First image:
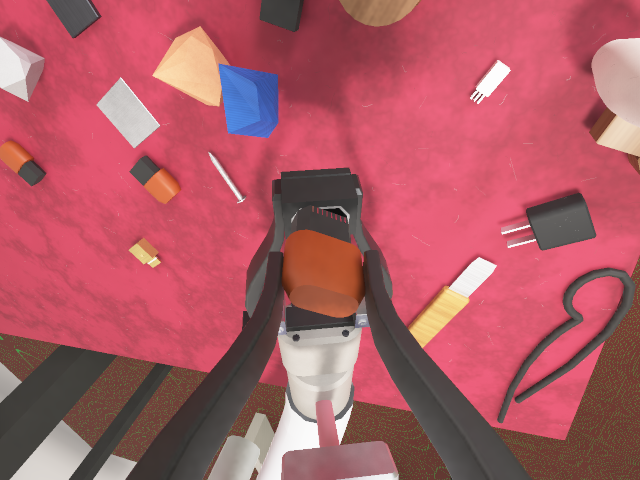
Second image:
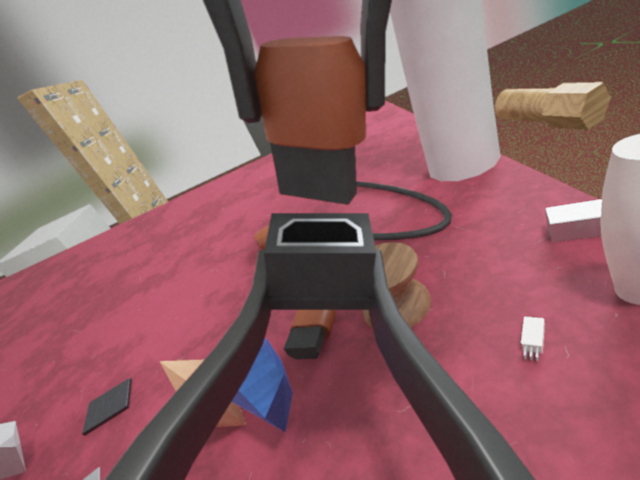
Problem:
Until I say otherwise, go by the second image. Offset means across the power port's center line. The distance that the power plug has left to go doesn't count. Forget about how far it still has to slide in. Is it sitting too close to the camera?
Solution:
No

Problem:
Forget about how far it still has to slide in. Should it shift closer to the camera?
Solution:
Yes

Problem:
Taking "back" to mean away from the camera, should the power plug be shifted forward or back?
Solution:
forward

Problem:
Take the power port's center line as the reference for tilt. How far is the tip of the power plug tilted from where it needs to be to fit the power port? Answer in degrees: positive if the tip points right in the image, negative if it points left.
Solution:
+5°

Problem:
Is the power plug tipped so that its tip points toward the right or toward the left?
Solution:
Its tip points toward the right.

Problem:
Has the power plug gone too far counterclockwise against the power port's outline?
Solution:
No

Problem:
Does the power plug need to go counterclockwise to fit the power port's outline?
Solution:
Yes
